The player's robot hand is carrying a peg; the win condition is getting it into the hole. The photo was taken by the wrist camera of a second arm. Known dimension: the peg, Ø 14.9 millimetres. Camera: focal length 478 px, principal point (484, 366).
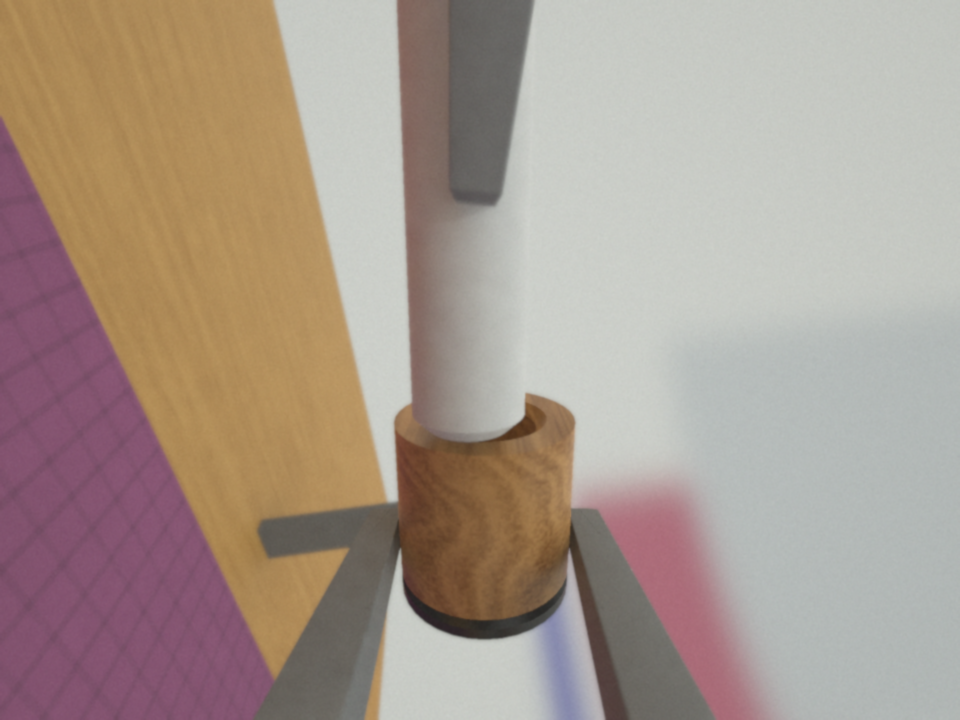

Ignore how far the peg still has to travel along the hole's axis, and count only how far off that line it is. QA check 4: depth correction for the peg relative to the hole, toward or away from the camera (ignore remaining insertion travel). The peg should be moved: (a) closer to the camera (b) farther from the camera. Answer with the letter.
b
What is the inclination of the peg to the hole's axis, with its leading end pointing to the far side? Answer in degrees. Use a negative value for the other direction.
0.0
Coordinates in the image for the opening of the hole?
(484, 416)
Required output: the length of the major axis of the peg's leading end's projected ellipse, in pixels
81
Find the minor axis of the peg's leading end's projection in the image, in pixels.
31
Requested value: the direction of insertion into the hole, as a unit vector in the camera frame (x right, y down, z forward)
[0.00, 0.96, 0.26]
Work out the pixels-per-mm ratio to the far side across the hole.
2.4
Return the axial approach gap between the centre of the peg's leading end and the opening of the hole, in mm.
1.5
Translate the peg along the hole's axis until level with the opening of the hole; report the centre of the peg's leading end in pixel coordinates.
(468, 435)
